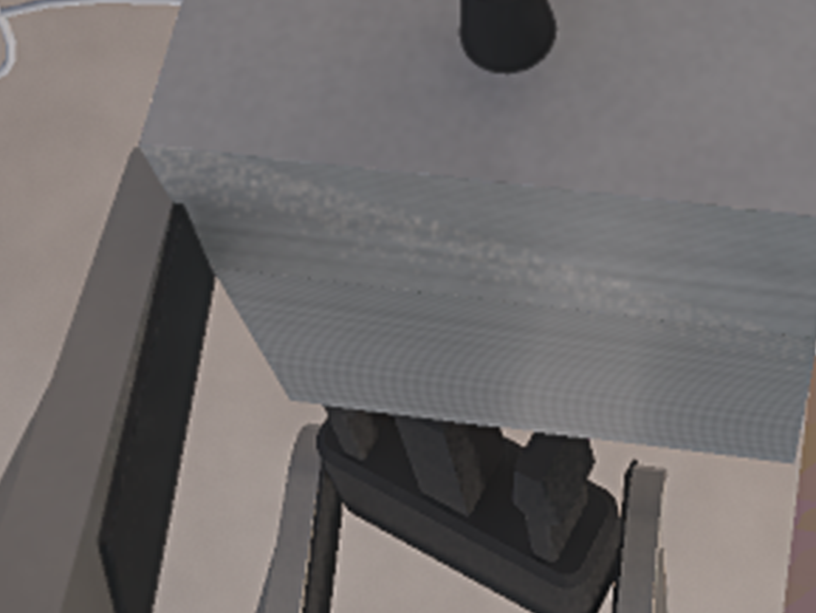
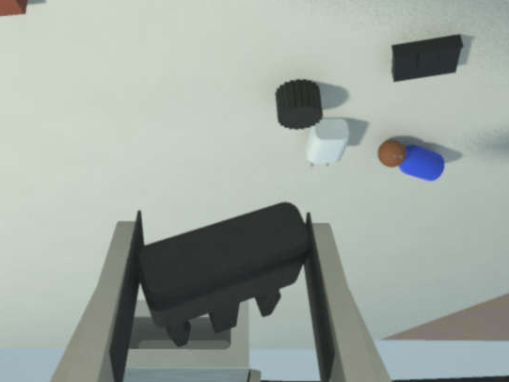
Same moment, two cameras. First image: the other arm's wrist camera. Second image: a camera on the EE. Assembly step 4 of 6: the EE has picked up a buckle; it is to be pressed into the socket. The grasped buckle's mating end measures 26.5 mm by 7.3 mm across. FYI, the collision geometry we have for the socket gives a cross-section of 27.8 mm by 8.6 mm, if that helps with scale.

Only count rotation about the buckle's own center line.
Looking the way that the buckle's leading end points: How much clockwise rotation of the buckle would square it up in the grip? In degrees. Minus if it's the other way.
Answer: 20
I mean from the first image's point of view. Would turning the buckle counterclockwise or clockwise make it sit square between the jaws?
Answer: counterclockwise
